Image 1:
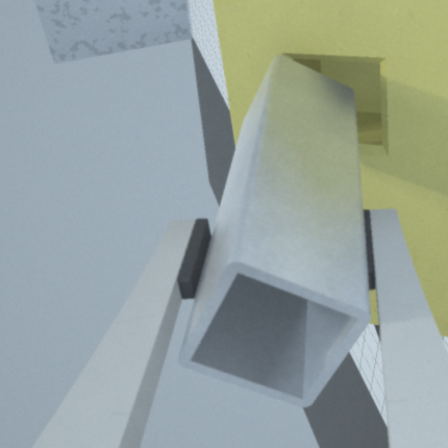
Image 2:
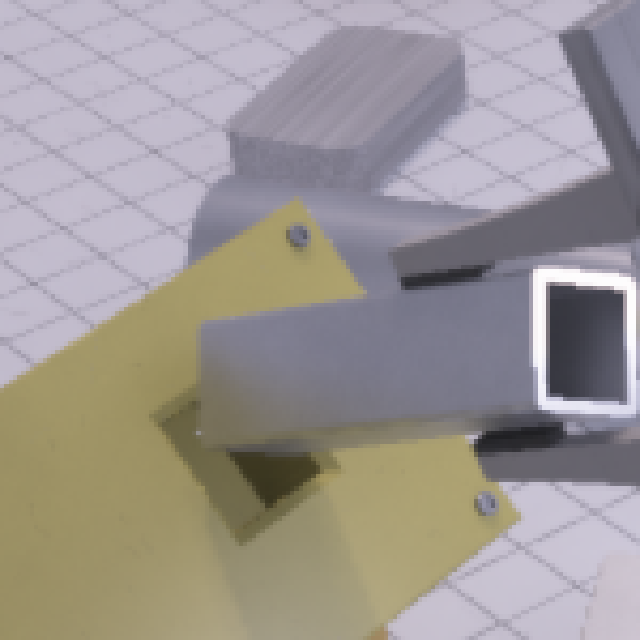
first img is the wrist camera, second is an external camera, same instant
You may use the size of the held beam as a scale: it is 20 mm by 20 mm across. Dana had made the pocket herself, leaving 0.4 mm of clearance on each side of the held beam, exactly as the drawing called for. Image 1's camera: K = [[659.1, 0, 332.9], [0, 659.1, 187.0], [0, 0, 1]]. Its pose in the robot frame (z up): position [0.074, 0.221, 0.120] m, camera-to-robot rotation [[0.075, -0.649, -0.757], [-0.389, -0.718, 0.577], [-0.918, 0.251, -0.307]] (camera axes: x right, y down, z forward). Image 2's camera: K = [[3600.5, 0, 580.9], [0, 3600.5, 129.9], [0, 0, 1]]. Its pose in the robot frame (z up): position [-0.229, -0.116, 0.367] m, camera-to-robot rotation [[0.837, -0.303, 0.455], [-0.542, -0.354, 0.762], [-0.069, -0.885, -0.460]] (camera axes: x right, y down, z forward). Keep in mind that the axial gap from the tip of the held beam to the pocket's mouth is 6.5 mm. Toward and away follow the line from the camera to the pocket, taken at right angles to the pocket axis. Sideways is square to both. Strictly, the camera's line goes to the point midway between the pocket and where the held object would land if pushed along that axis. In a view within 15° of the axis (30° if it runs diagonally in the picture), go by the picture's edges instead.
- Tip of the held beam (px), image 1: (298, 109)
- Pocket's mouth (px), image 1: (335, 106)
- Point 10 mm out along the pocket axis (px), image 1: (322, 124)
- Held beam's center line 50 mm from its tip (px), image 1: (284, 234)
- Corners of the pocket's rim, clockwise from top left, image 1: (290, 61), (377, 66), (380, 149), (298, 142)
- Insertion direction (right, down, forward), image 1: [0.31, -0.50, 0.81]
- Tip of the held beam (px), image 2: (249, 388)
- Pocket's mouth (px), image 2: (247, 443)
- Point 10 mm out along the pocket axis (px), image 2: (279, 421)
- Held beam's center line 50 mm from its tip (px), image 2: (469, 358)
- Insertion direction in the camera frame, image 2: [-0.56, 0.41, 0.72]
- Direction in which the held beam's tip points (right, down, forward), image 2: [-0.71, 0.14, 0.69]
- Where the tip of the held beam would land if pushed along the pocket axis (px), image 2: (229, 402)
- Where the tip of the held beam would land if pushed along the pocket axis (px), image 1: (307, 97)
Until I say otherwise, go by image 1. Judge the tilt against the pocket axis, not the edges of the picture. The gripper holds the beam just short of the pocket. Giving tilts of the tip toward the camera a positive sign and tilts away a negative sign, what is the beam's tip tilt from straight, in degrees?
-11.4°
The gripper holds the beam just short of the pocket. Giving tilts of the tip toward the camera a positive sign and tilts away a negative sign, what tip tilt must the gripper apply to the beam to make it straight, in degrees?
+11.4°
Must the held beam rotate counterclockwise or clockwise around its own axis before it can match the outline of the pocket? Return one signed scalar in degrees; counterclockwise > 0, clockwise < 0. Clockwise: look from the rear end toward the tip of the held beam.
30.4
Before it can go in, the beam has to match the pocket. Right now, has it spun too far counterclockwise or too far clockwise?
clockwise
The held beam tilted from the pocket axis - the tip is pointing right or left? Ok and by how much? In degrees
Left, 13.8 degrees
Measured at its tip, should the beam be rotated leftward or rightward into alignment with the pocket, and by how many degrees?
Rightward, 13.8°
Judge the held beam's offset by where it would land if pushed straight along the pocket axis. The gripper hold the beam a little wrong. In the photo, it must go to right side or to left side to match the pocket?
Right side
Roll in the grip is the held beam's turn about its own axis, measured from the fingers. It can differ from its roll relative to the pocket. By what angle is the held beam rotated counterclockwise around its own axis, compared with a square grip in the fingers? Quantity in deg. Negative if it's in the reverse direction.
-30.4
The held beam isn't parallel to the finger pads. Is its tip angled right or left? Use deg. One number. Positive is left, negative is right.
0.0
